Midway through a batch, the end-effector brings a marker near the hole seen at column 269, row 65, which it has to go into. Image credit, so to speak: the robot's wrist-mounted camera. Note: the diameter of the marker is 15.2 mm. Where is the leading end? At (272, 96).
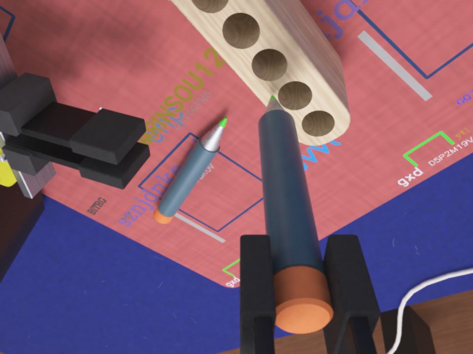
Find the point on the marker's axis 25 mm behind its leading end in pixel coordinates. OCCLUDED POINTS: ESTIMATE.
(276, 126)

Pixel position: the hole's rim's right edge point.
(287, 66)

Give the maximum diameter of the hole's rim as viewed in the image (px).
36

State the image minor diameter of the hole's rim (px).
32

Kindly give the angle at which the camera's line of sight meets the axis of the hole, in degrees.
29

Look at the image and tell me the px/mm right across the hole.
2.3

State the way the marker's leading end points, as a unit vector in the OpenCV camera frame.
[0.00, -0.64, 0.77]

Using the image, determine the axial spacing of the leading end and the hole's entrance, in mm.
2

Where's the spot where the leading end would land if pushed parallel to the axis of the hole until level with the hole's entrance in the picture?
(272, 94)

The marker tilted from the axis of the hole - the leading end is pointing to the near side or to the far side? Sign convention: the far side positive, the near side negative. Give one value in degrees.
5

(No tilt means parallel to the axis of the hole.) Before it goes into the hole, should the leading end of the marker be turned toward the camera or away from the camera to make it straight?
toward

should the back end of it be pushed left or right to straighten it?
left

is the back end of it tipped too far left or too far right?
right

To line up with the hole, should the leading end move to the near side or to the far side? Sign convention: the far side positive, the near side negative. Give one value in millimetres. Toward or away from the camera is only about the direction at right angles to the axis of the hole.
-15

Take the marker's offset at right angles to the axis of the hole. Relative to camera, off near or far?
Far
